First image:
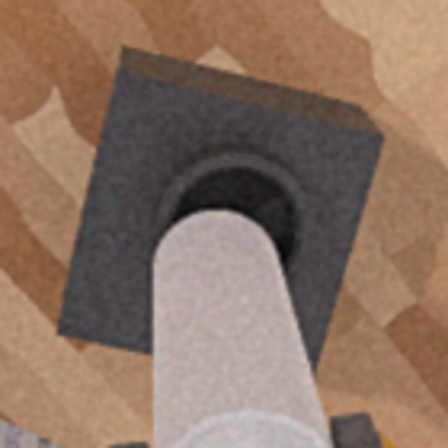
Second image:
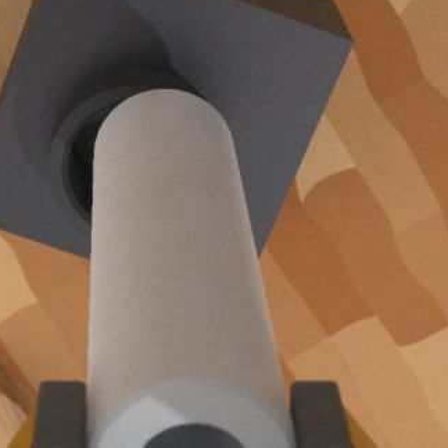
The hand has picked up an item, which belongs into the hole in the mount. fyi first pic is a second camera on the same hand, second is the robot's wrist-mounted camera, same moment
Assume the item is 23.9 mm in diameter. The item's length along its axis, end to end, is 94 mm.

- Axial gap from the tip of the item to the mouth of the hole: 6 mm
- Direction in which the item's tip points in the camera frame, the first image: [-0.15, -0.31, 0.94]
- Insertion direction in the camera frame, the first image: [-0.16, -0.32, 0.93]
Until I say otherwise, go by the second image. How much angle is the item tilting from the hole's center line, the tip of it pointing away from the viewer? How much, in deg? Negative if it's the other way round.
0
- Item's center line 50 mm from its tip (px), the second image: (176, 291)
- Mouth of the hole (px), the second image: (137, 170)
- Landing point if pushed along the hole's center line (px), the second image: (163, 141)
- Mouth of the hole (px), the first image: (234, 232)
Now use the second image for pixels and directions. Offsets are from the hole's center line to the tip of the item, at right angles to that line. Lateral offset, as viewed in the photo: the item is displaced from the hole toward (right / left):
Right
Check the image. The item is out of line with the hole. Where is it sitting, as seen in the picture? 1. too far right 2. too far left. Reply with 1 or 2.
1
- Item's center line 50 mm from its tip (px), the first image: (229, 369)
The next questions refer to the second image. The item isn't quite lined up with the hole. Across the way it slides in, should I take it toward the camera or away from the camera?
away
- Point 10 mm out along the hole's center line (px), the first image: (238, 247)
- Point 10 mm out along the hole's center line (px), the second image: (137, 192)
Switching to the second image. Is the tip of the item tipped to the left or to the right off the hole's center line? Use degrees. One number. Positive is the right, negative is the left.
-1
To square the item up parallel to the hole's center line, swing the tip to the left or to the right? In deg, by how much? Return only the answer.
Right, 1 degree
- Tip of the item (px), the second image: (164, 155)
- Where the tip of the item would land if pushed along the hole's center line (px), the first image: (214, 261)
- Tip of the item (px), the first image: (216, 271)
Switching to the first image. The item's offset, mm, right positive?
-5 mm
